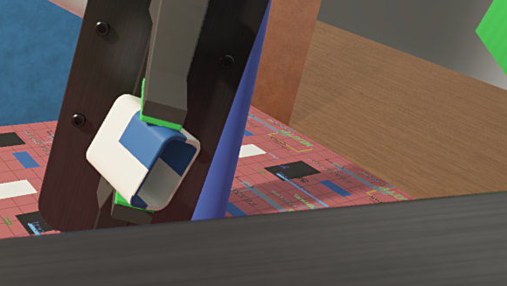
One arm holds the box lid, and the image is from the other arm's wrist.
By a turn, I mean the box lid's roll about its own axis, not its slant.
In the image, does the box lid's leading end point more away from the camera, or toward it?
toward
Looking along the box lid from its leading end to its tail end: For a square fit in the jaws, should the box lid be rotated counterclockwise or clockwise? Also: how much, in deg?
counterclockwise, 18 degrees
